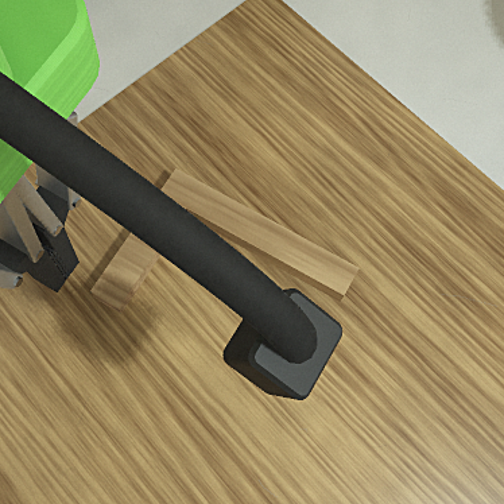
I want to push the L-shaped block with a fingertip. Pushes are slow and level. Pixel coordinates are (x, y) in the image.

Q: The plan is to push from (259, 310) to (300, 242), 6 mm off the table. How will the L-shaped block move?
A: It slides, and turns counterclockwise by about 20° (seen from above).
